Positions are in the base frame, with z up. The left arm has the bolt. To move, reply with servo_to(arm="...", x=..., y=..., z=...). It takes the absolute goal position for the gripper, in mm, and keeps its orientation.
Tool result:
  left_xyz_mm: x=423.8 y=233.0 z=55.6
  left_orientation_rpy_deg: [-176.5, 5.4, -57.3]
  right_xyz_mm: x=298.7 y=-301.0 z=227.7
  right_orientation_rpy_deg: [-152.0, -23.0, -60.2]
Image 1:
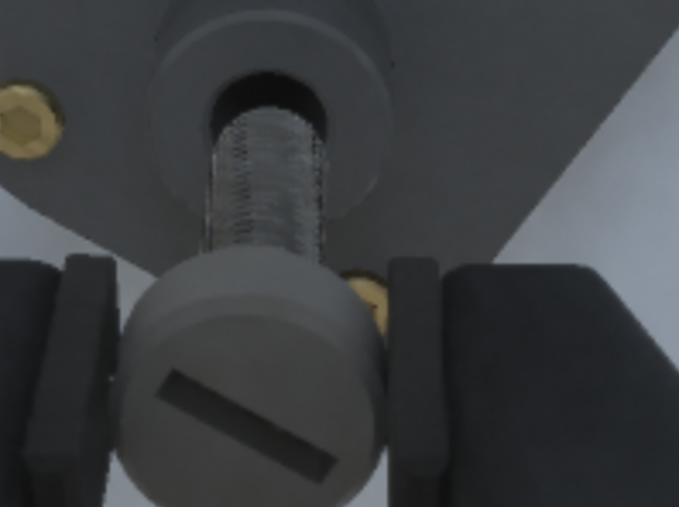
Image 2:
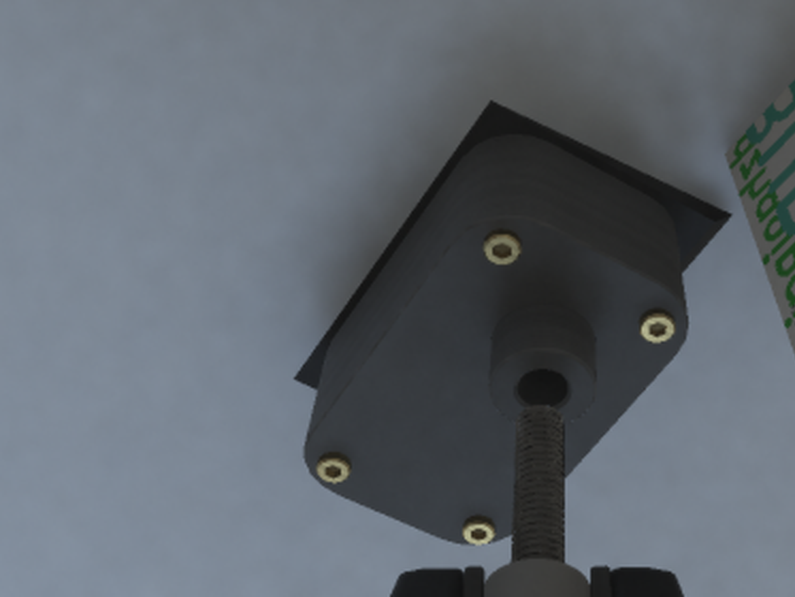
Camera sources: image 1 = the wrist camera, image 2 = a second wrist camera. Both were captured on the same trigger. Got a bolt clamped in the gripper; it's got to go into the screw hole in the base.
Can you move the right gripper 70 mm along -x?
servo_to(arm="right", x=228.7, y=-301.0, z=227.7)
